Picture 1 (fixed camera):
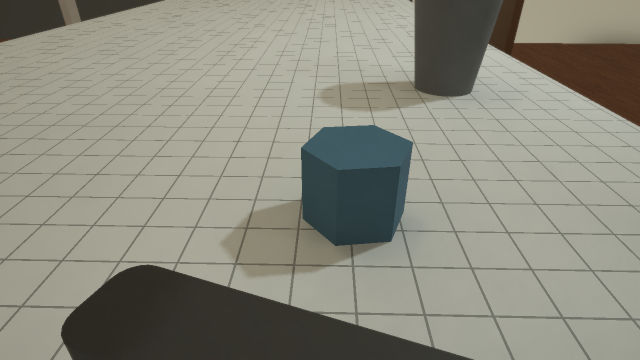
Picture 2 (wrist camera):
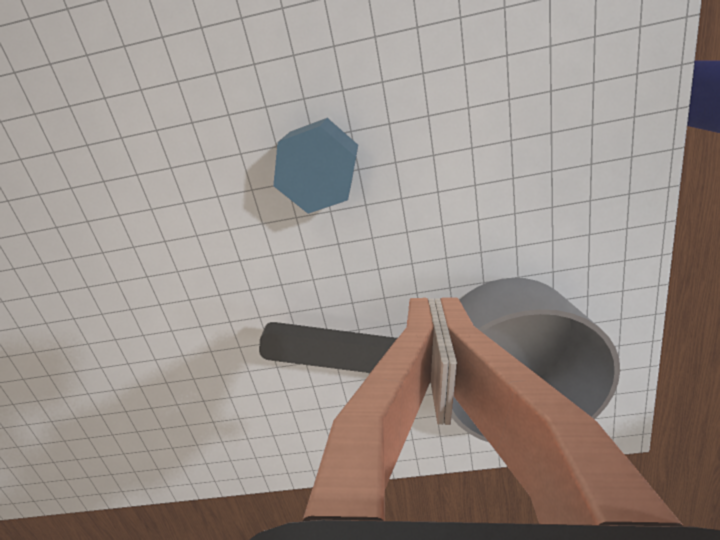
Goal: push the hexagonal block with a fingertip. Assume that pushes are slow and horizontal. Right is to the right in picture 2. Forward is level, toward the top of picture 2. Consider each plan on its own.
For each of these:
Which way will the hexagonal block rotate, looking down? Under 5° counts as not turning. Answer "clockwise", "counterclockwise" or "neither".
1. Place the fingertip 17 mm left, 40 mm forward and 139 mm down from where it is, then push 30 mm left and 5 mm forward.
counterclockwise
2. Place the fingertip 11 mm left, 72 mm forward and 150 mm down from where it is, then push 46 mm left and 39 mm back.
counterclockwise
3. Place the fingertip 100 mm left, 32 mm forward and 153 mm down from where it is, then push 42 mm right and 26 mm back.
counterclockwise
